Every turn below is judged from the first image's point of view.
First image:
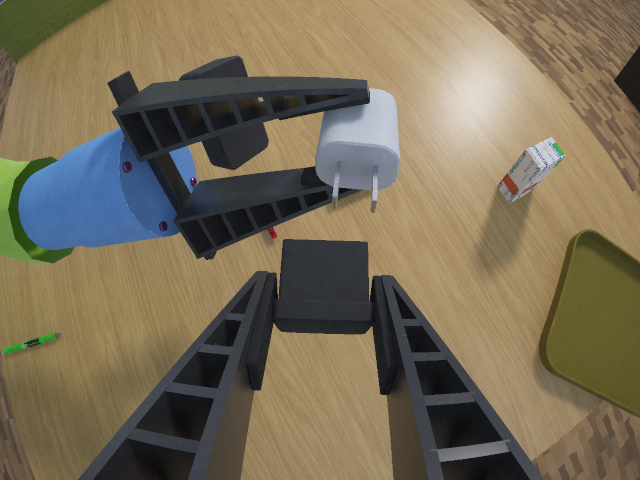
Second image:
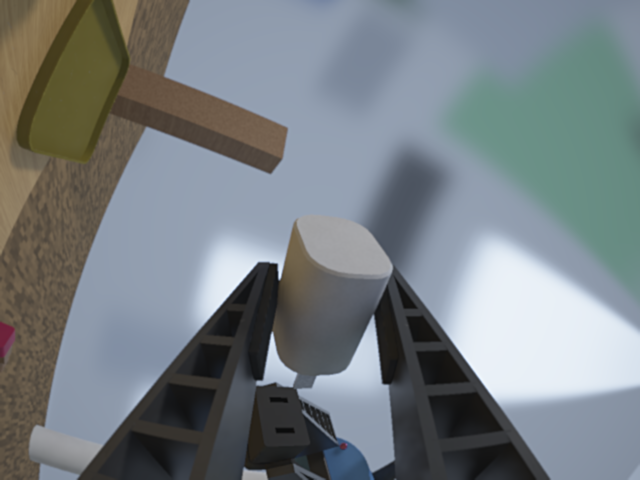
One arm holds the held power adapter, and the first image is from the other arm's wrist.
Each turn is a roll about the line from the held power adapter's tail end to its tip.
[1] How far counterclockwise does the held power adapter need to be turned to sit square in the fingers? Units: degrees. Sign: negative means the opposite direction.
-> +16
